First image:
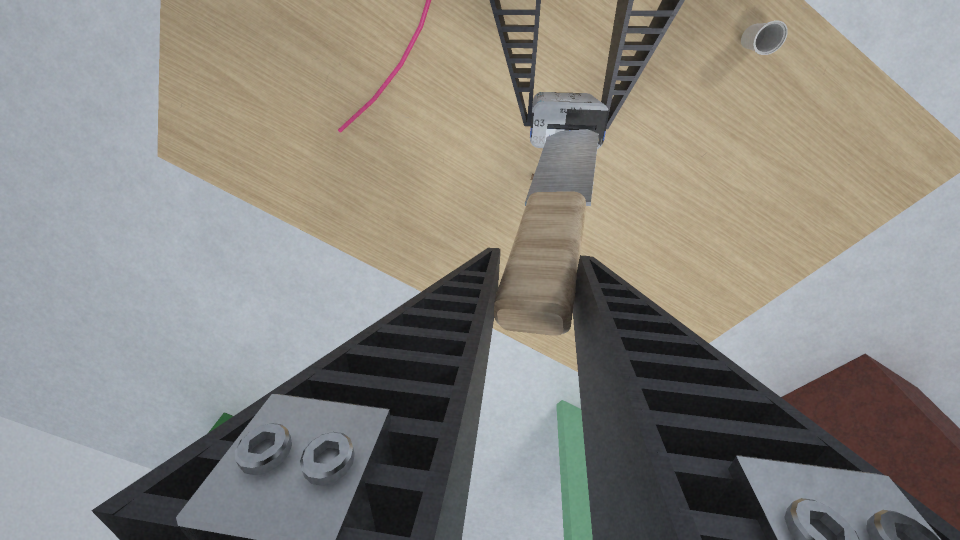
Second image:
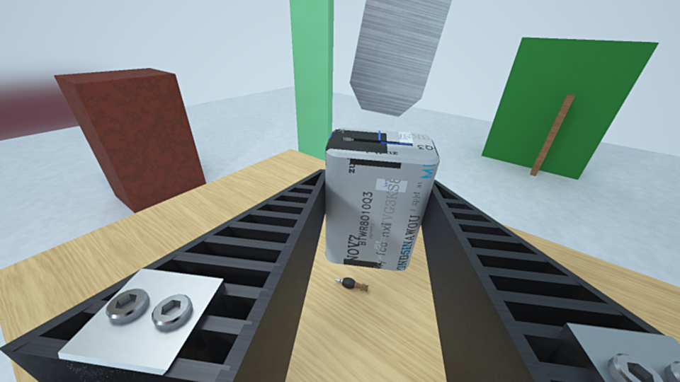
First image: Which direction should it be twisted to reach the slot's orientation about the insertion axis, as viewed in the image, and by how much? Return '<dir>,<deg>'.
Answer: clockwise,9
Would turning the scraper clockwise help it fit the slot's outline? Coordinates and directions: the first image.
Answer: Yes.
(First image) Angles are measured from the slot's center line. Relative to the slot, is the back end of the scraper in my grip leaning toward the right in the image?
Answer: No
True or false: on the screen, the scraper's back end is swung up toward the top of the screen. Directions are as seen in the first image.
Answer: False
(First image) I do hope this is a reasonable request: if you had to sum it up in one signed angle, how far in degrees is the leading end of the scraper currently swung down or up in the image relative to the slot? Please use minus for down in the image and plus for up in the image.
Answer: +13°
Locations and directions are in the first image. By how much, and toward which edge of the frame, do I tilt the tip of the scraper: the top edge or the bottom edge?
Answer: 13° toward the bottom edge
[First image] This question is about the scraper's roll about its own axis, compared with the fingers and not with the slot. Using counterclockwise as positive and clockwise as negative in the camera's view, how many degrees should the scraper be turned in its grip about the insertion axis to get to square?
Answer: -10°
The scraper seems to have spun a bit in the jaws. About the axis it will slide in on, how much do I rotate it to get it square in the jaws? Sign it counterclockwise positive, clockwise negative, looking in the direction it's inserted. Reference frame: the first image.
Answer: -10°
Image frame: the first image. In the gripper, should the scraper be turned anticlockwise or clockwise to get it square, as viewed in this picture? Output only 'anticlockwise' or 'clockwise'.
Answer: clockwise
